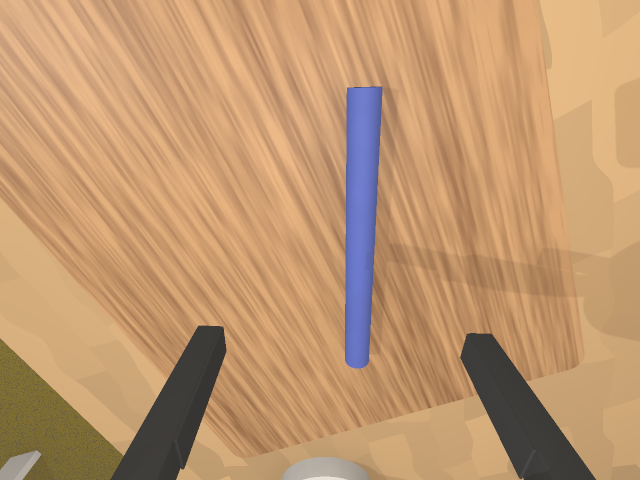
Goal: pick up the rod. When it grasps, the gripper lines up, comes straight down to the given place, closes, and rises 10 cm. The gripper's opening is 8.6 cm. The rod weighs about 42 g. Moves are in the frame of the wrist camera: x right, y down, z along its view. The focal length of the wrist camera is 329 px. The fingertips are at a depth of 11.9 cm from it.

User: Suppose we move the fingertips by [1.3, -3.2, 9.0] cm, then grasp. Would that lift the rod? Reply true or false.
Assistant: true

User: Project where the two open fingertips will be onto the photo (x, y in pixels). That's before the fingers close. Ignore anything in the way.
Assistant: [286, 245] and [422, 249]
